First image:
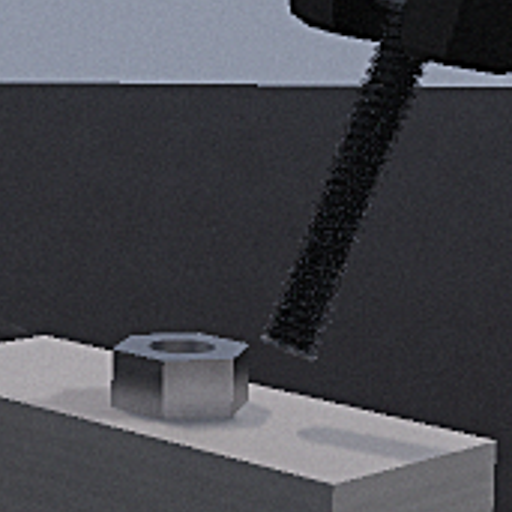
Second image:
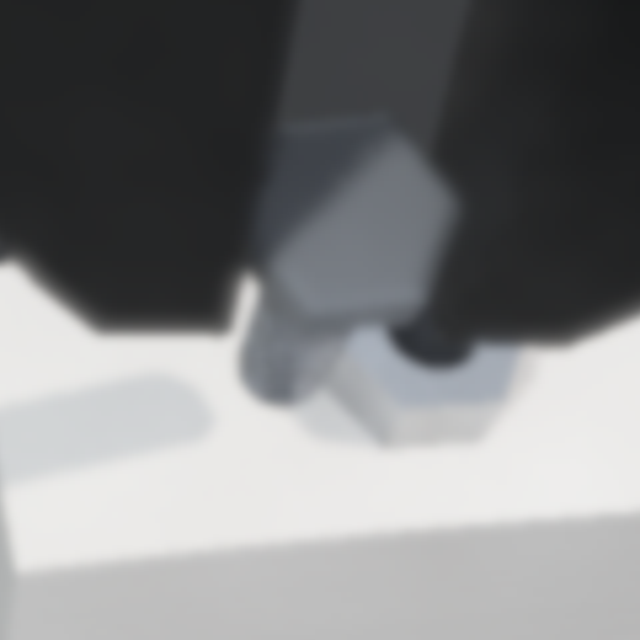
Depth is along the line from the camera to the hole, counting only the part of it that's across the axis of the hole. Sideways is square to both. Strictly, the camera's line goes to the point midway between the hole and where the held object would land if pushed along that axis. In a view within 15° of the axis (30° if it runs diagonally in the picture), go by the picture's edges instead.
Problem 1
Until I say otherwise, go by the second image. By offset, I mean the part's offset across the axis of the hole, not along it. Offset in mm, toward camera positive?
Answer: 8.3 mm

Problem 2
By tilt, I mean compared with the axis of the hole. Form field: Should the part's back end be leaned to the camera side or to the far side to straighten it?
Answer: The back end should be leaned 21° to the far side.

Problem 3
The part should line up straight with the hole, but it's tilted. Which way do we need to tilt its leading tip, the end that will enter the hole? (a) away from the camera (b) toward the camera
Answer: b

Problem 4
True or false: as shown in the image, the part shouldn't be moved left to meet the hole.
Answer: True

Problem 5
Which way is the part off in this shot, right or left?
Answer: It's off to the left.

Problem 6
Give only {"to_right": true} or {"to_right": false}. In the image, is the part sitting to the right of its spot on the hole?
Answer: {"to_right": false}
